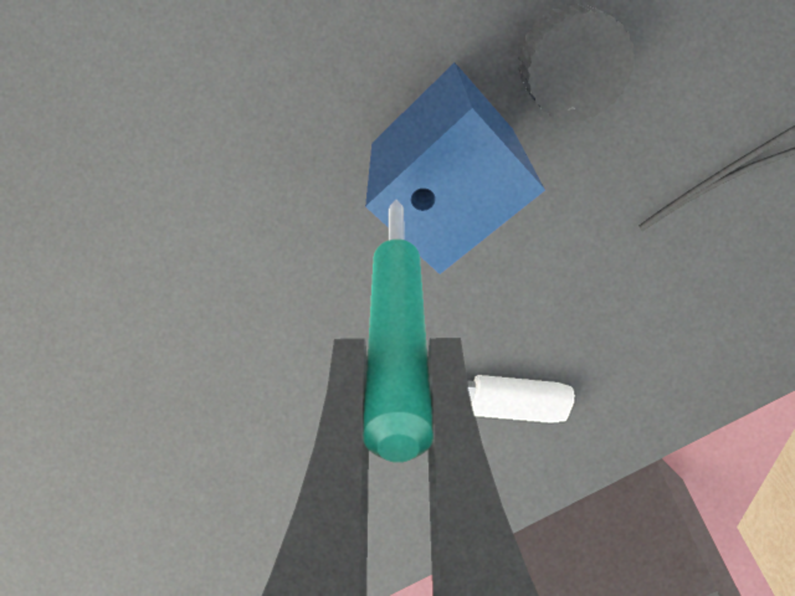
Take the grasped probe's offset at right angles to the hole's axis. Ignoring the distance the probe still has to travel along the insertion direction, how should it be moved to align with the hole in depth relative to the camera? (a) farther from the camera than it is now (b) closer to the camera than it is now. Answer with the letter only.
a

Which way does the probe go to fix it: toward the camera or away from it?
Away from the camera, 1.6 mm.

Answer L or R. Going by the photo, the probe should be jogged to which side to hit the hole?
R
